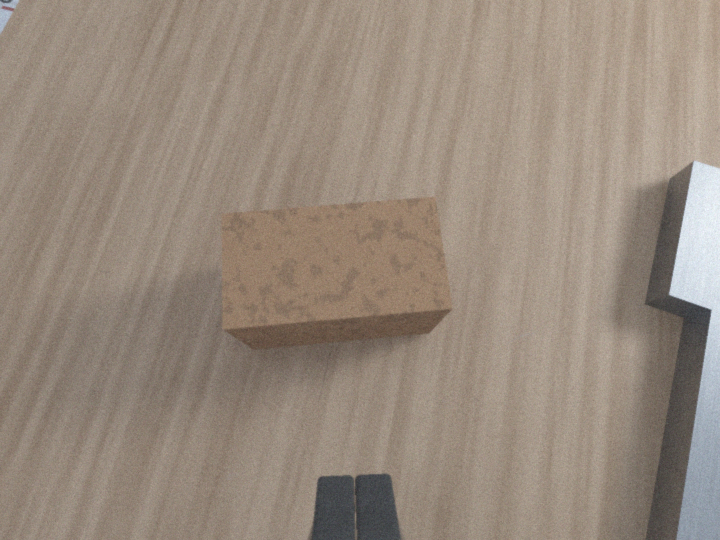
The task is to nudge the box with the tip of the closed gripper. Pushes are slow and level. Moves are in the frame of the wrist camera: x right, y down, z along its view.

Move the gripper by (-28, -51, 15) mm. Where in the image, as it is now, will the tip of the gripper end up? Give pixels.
(261, 300)

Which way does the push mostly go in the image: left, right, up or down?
up

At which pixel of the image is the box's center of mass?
(336, 279)

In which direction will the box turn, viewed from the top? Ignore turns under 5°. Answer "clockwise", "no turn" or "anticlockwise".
clockwise
